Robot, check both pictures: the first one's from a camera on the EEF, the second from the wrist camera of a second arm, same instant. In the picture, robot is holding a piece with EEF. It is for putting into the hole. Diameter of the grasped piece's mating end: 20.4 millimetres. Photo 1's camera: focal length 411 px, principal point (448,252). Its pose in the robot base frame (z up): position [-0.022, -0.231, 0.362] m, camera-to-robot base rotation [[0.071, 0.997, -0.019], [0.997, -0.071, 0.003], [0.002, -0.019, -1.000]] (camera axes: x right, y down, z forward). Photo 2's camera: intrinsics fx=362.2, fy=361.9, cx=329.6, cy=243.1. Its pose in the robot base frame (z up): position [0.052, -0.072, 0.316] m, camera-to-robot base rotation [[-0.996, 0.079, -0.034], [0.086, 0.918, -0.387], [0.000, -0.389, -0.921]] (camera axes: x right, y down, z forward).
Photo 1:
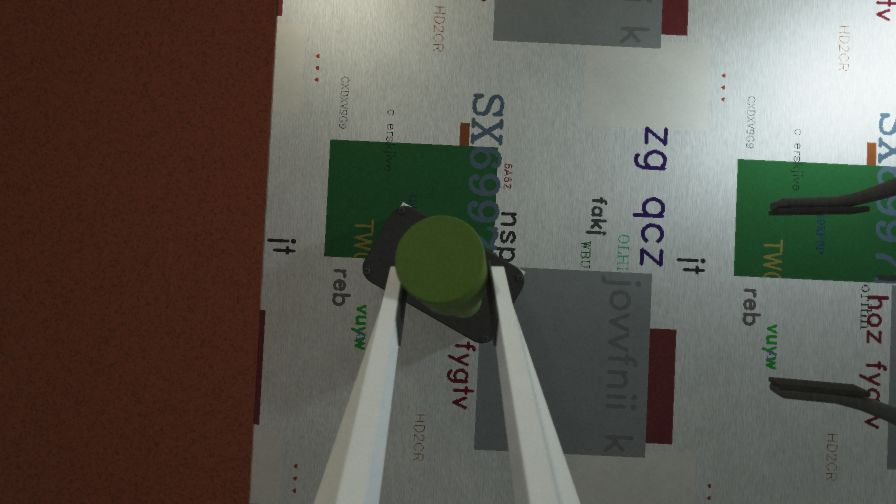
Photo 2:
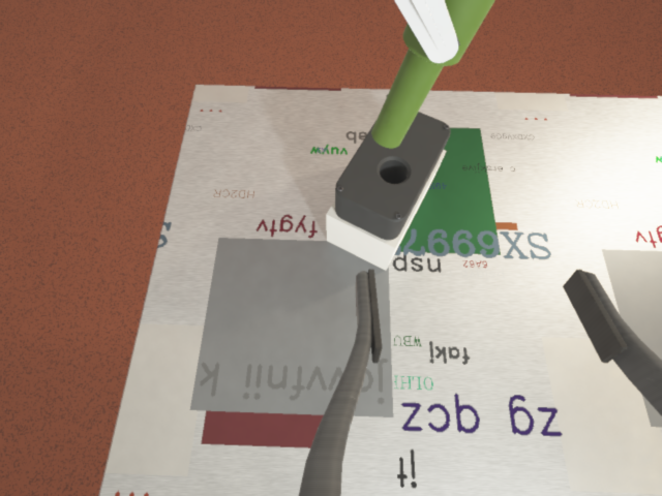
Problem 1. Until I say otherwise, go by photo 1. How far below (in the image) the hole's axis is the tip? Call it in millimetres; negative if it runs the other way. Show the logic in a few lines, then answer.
Tip at (463,299), hole at (461,277)
Gap along the axis ≈ 38.7 mm
Pushed straight in, it lands at (461,294)
Its miss has a component of 16.9 px down in the image
Scale that way ≈ 1.5 px/mm
Offset = 16.9 / 1.5 = 11.3 mm
=> +11.3
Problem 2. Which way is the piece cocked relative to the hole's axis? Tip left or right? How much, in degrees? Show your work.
Tip at (463,299)
50 mm back along its center line: (454,283)
If it were straight, that would be at (468,310)
The difference has a component of 13.8 px left
At about 2.2 px/mm, that's 13.8 / 2.2 = 6.3 mm
Its back end leans asin(6.3 / 50) = 7° that way, so its tip points right
=> right, 7°
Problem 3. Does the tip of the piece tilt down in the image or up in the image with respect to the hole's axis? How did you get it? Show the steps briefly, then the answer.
Tip at (463,299)
50 mm back along its center line: (454,283)
If it were straight, that would be at (468,310)
The difference has a component of 26.7 px up in the image
At about 2.21 px/mm, that's 26.7 / 2.21 = 12.1 mm
Its back end leans asin(12.1 / 50) = 14° that way, so its tip points down in the image
=> down
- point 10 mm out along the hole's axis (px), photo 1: (461,278)
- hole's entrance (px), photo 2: (394,170)
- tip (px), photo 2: (386,136)
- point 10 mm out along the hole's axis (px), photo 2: (396,162)
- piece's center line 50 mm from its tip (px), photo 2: (421,67)
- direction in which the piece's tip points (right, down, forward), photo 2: [-0.24, 0.49, 0.84]
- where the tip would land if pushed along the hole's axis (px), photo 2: (378,170)
